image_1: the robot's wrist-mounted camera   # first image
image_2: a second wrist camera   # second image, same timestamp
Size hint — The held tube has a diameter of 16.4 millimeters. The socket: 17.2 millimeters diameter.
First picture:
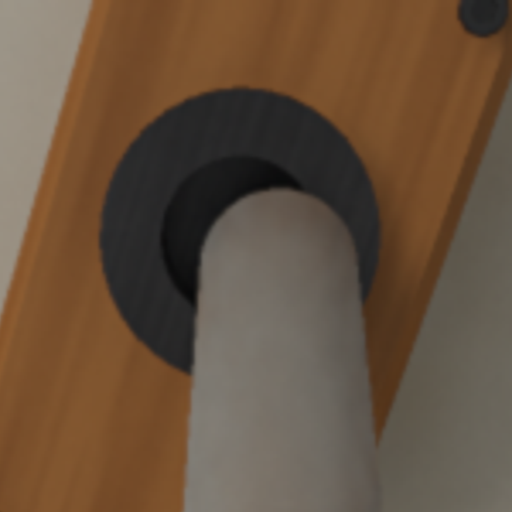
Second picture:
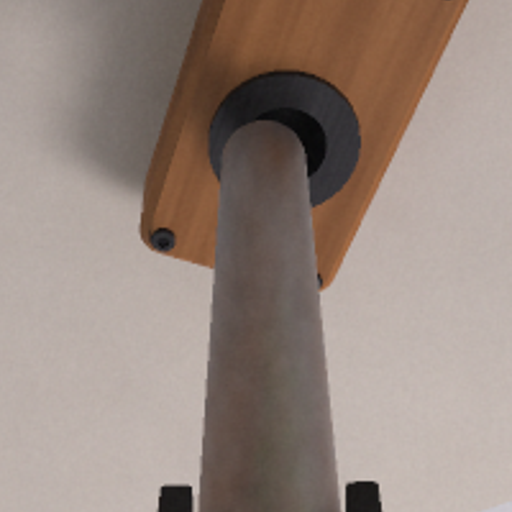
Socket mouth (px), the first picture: [239, 239]
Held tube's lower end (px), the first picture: [278, 269]
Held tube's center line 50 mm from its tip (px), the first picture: [281, 455]
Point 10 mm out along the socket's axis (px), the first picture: [239, 247]
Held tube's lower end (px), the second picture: [263, 163]
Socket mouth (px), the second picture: [284, 147]
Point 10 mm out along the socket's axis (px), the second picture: [284, 175]
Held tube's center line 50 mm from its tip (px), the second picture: [265, 265]
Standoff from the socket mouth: 9.5 mm
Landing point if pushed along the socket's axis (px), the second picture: [263, 137]
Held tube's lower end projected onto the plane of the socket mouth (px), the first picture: [277, 261]

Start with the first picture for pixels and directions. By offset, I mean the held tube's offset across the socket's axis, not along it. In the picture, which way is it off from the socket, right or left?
right

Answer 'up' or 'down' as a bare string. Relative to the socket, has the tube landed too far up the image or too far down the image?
down

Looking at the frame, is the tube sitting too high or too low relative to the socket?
Too low

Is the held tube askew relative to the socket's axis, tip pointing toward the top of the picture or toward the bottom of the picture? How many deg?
Up, 13 degrees

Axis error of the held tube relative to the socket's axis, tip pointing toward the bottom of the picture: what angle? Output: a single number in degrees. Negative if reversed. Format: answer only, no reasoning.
-13

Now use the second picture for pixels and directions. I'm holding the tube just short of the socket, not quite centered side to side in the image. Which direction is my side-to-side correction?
Rightward.

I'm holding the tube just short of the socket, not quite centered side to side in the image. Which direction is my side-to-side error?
Leftward.

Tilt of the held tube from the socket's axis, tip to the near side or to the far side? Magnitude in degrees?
Far side, 13 degrees

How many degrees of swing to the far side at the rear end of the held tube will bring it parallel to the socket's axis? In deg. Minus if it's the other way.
13
